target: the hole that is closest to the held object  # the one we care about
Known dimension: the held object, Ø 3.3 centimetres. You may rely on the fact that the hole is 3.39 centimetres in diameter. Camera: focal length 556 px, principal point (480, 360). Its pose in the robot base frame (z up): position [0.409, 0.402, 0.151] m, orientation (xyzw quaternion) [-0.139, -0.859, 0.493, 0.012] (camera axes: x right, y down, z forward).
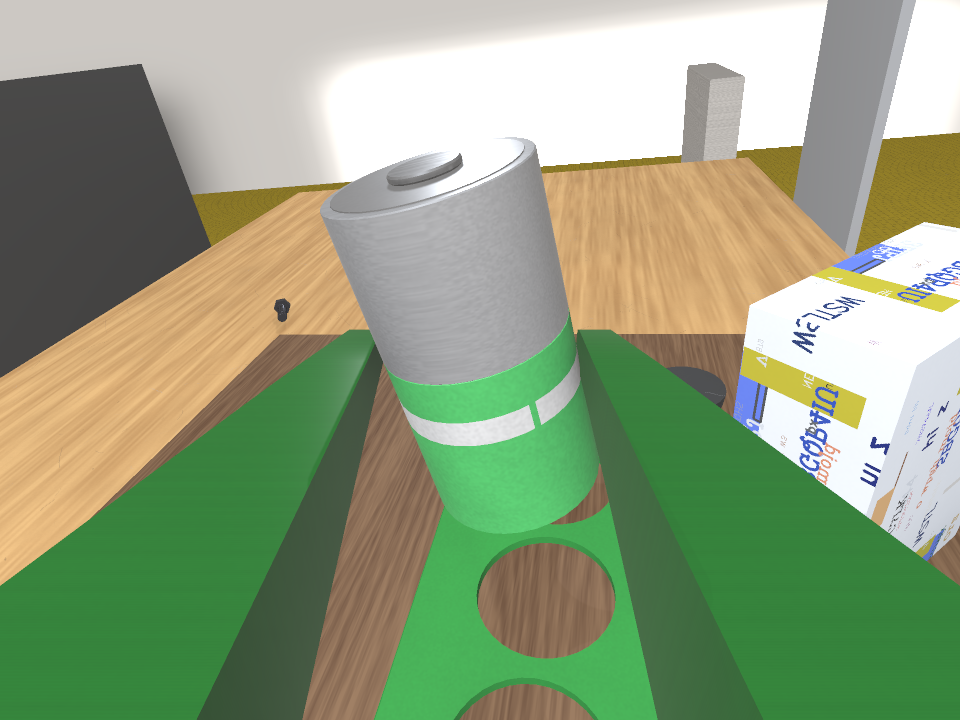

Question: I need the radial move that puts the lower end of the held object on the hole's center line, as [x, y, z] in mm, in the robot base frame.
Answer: [-3.8, -1.4, 0.0]
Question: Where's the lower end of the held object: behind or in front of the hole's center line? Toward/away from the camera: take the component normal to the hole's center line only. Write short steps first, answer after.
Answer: Tip at (517, 469), hole at (544, 591)
Gap along the axis ≈ 42.7 mm
Pushed straight in, it lands at (531, 600)
Its miss has a component of 8.4 px toward the viewer
Scale that way ≈ 3.61 px/mm
Offset = 8.4 / 3.61 = 2.3 mm
Final answer: In front
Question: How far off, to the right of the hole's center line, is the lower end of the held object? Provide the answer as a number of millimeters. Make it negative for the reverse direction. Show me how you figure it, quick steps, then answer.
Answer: Tip at (517, 469), hole at (544, 591)
Gap along the axis ≈ 42.7 mm
Pushed straight in, it lands at (531, 600)
Its miss has a component of 13.8 px to the left
Scale that way ≈ 4.09 px/mm
Offset = 13.8 / 4.09 = 3.4 mm
Final answer: -3.4
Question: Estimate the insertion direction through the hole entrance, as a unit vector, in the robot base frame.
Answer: [0.00, 0.00, -1.00]
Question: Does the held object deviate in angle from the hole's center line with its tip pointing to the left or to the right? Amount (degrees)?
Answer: Right, 8°
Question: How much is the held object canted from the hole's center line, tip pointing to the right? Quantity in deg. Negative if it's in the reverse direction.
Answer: 8
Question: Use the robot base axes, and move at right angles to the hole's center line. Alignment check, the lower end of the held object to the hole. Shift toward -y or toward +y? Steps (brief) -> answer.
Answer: Move to the right ≈ 3.4 mm, along [-0.97, 0.26, 0.00]
Move away from the viewer ≈ 2.3 mm, along [-0.26, -0.97, 0.00]
y: 3.4 × 0.26 + 2.3 × -0.97 = -1.3 mm
Final answer: -y
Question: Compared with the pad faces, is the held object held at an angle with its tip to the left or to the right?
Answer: Right
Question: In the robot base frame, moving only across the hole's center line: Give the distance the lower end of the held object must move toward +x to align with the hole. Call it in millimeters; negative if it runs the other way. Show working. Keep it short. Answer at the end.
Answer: Move to the right ≈ 3.4 mm, along [-0.97, 0.26, 0.00]
Move away from the viewer ≈ 2.3 mm, along [-0.26, -0.97, 0.00]
x: 3.4 × -0.97 + 2.3 × -0.26 = -3.9 mm
Final answer: -3.9
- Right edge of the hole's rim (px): (614, 586)
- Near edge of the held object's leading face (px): (523, 533)
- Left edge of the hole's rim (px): (476, 596)
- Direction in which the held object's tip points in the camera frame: [0.26, 0.82, 0.51]
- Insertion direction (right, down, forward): [0.12, 0.85, 0.51]
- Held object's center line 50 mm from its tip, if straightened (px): (491, 231)
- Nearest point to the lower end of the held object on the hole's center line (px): (533, 460)
